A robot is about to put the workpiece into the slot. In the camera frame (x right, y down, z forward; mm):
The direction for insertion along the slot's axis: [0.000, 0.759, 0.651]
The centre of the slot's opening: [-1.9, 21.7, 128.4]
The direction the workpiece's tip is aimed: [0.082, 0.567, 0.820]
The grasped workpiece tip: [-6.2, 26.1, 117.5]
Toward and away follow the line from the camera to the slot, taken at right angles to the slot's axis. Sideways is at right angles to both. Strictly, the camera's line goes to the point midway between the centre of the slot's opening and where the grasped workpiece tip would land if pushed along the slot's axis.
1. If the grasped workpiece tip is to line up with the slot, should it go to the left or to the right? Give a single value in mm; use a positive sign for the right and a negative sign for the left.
4.9
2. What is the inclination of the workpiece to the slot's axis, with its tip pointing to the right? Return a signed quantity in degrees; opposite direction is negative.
5
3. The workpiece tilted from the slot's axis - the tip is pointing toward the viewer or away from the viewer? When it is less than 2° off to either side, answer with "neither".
Away
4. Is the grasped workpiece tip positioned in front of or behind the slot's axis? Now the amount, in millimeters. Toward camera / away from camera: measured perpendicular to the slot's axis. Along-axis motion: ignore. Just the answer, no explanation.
In front, 11.0 mm
